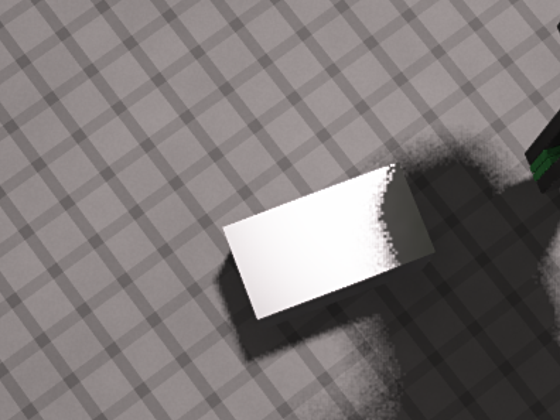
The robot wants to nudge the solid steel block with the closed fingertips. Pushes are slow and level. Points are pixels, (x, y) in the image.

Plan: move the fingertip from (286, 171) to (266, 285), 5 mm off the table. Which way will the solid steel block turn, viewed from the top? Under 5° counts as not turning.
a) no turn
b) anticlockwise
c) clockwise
b
